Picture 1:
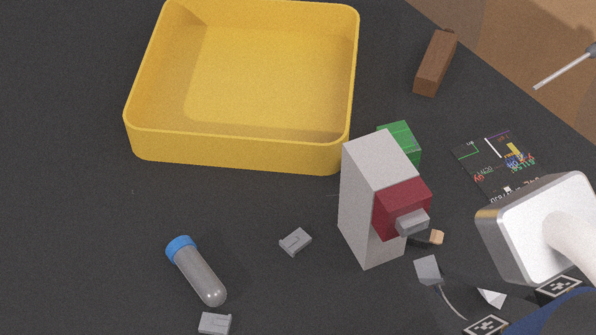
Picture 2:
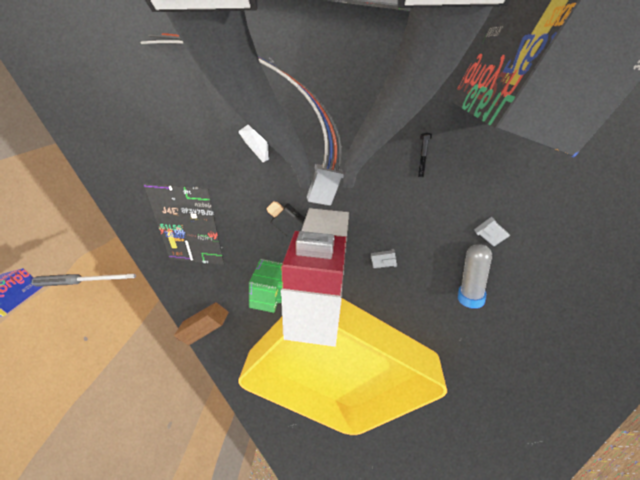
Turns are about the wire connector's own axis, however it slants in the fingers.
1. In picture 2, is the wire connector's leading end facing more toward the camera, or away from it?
Away

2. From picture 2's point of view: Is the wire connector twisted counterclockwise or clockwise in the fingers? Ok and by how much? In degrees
12° counterclockwise

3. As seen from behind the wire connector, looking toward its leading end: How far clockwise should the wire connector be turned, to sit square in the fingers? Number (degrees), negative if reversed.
+12

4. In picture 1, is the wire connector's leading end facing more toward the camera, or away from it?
Away

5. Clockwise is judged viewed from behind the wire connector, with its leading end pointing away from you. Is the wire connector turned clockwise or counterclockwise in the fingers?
Counterclockwise
